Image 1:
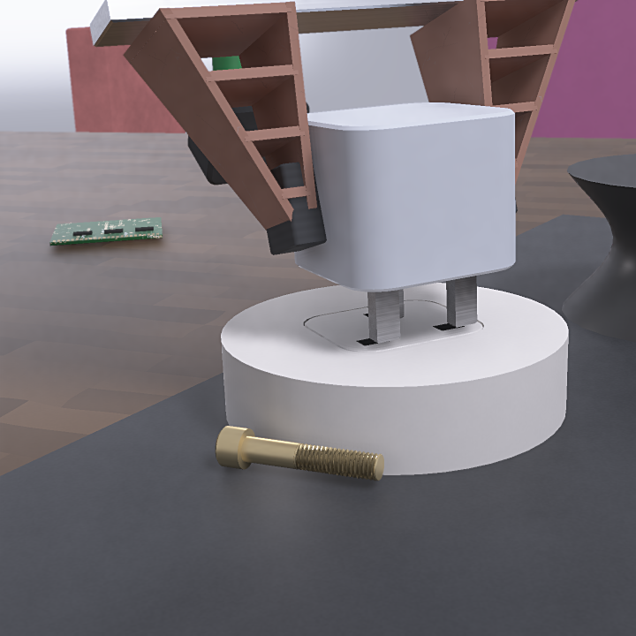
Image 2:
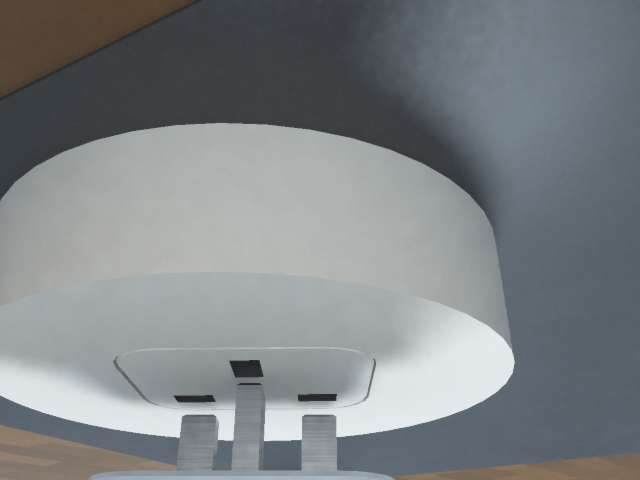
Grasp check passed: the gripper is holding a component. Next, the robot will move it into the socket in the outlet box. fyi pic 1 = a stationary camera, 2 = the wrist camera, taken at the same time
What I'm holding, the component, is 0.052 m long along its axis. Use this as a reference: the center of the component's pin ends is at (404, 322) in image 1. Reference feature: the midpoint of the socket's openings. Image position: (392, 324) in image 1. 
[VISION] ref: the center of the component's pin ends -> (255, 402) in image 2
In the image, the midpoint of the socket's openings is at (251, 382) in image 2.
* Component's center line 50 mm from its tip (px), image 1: (397, 122)
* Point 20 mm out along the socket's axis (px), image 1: (390, 248)
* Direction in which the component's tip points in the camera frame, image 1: [0.05, 0.96, 0.27]
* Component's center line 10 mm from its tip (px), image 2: (252, 462)
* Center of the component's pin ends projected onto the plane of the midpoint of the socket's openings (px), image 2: (256, 392)
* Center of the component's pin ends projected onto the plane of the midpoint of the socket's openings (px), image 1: (404, 329)

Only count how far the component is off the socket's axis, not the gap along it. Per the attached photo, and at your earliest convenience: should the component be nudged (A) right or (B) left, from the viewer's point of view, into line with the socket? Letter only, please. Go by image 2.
B

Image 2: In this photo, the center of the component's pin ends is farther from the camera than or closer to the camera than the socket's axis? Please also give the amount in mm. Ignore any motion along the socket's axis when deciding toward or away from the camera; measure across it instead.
Farther, 5.6 mm

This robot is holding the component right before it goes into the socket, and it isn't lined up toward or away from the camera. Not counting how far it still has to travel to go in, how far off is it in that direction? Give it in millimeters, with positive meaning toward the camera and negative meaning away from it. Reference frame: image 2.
-5.6 mm

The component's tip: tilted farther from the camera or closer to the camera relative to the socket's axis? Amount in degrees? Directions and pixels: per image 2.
Farther, 1°

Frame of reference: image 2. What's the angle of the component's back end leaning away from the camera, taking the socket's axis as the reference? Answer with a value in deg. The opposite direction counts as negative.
-1

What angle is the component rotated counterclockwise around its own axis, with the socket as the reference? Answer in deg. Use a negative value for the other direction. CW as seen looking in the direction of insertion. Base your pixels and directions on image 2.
0

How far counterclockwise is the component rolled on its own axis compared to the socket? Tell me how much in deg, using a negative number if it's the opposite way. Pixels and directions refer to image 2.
0

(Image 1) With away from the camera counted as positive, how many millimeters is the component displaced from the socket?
-4.8 mm
